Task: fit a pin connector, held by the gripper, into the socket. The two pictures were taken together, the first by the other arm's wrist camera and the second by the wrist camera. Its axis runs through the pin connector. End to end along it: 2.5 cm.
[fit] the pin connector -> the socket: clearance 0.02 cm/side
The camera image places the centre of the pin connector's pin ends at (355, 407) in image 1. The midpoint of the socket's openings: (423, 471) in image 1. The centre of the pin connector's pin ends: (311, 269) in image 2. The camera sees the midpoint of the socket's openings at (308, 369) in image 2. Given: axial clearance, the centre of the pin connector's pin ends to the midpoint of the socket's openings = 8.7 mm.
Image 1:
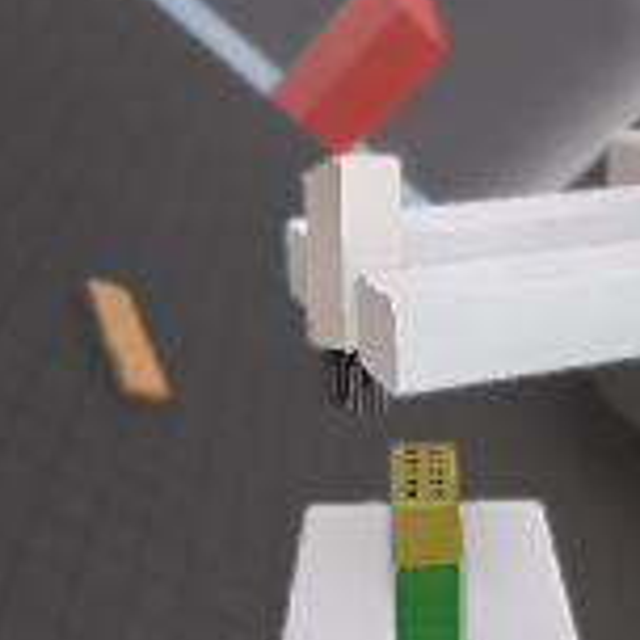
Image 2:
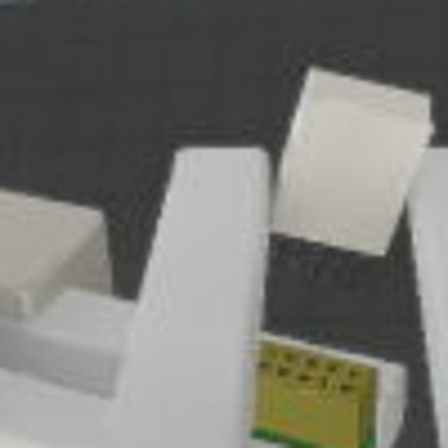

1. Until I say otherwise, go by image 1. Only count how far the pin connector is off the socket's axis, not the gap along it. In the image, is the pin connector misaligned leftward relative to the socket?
Yes
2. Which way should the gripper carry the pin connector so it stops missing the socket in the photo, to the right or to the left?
It should carry it to the right.
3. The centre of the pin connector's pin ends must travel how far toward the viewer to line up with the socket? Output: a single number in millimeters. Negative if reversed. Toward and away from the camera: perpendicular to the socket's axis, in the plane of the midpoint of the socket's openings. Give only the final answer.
-2
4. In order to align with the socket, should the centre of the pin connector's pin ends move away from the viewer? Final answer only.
Yes
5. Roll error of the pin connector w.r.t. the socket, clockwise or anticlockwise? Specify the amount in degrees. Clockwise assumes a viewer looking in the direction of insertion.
Anticlockwise, 20.5°
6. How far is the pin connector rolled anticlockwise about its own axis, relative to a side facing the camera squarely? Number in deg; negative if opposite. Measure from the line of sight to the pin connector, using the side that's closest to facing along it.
17.4
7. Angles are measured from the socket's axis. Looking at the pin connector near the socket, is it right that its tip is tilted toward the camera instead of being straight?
Yes
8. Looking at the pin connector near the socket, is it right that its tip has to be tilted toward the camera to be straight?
No
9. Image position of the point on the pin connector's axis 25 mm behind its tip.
(349, 168)
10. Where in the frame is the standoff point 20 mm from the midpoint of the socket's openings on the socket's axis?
(420, 297)
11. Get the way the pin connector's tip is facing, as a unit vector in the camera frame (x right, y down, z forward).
[0.03, 1.00, 0.08]
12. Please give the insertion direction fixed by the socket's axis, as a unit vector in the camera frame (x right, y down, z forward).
[0.03, 0.93, 0.35]
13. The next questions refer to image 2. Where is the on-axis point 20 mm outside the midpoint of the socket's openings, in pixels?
(306, 223)
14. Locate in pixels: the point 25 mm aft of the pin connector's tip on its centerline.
(370, 98)
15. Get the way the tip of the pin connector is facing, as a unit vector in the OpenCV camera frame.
[-0.26, 0.84, 0.48]
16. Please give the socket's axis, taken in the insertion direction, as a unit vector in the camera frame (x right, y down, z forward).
[0.01, 0.92, 0.40]
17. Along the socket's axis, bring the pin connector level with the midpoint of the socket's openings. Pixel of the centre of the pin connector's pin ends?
(312, 327)
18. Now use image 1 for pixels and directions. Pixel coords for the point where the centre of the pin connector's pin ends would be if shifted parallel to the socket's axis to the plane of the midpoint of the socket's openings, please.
(358, 481)
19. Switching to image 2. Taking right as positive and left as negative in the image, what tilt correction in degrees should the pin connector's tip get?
15.2°
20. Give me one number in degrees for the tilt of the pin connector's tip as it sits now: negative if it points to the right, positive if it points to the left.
+15.2°
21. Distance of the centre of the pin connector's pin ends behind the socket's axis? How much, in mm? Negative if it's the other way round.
7
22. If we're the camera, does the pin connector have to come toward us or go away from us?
toward us
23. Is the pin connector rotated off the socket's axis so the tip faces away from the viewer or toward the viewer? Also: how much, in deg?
Away, 6.1°
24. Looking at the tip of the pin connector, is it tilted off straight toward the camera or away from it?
Away
